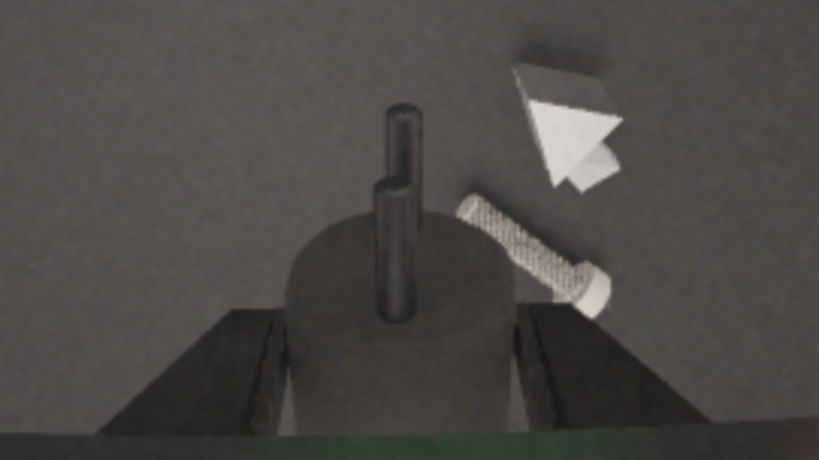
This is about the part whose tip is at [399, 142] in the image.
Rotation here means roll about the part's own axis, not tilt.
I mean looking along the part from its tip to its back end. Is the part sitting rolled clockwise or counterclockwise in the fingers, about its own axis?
Clockwise
